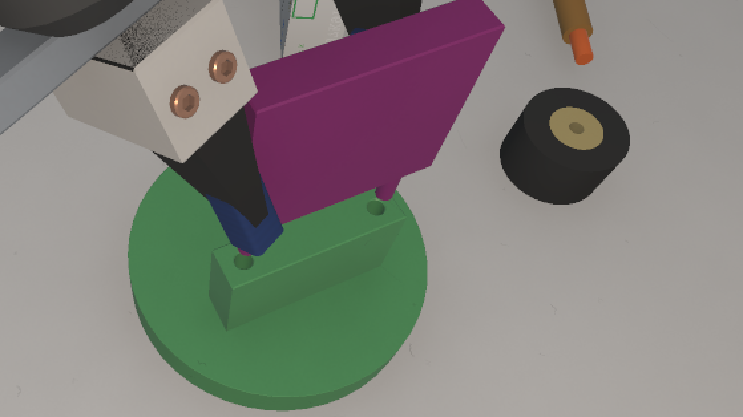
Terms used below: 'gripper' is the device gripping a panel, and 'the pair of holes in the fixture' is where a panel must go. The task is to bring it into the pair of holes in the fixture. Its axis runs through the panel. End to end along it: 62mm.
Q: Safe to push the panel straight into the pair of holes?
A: Yes. It's lined up and straight, so push it straight in.
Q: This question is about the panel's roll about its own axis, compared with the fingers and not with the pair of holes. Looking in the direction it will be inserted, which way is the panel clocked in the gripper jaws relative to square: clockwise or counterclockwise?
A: Clockwise
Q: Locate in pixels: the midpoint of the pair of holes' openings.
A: (311, 233)
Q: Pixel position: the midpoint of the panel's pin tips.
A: (316, 220)
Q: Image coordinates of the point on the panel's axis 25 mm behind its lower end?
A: (335, 165)
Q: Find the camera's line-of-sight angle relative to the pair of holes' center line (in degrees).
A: 31
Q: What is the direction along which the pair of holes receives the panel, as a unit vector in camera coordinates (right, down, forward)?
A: [-0.04, 0.47, 0.88]
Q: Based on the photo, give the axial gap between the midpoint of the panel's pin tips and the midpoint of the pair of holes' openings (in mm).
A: 7.0
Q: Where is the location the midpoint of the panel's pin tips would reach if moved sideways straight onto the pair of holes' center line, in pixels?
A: (315, 219)
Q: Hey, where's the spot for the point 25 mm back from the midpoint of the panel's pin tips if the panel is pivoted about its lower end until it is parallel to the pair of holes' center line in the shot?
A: (335, 165)
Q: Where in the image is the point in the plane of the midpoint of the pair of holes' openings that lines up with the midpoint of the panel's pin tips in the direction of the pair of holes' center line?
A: (312, 234)
